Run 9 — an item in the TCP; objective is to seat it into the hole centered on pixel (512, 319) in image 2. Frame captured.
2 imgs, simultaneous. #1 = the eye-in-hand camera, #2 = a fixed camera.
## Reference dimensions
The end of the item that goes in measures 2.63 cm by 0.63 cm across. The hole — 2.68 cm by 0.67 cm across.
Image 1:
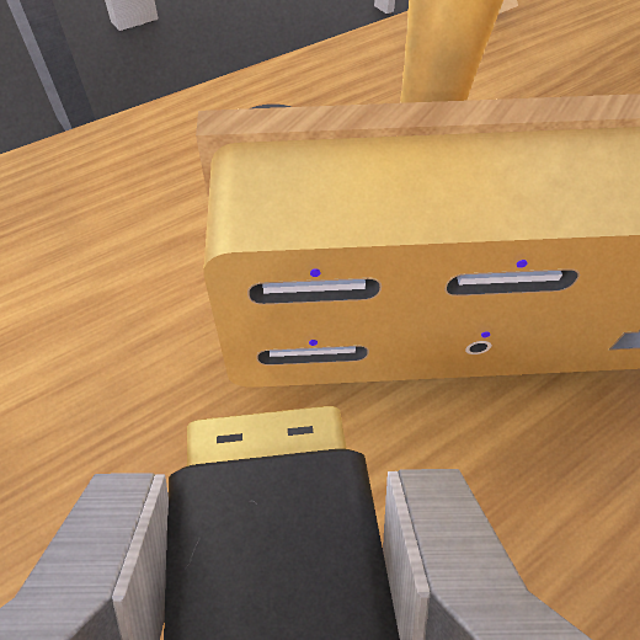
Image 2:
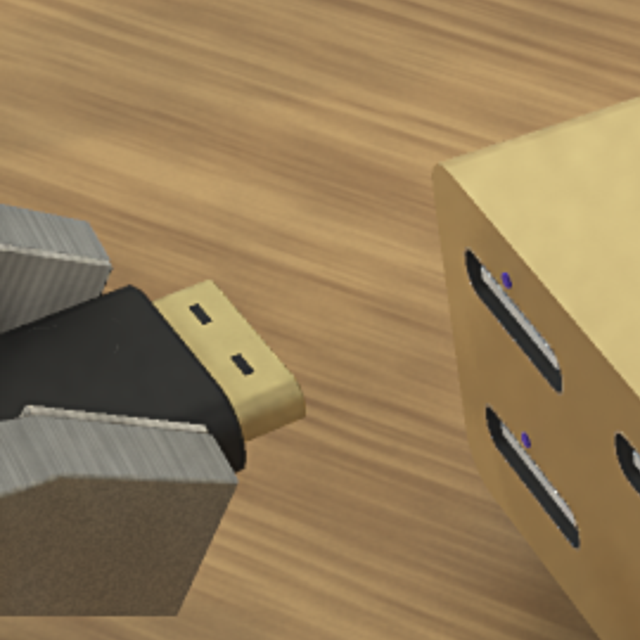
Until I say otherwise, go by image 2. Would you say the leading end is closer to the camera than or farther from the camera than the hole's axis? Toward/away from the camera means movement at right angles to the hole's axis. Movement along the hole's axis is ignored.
farther

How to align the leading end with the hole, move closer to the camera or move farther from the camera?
closer

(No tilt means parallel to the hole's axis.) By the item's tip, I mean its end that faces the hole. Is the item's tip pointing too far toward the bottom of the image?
No

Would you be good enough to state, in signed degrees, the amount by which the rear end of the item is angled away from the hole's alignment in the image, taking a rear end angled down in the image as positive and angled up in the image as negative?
+2°

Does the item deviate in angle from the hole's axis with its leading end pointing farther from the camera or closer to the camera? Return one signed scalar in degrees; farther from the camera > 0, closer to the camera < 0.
+3

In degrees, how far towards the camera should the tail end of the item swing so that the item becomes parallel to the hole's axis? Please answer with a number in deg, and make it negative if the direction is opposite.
-3
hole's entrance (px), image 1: (314, 291)
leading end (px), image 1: (264, 419)
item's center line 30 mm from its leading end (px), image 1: (280, 619)
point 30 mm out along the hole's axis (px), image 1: (326, 429)
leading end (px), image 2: (257, 346)
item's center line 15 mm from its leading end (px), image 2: (136, 395)
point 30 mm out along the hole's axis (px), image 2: (276, 406)
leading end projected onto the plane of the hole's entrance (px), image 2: (475, 269)
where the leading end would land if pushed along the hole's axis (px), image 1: (262, 291)
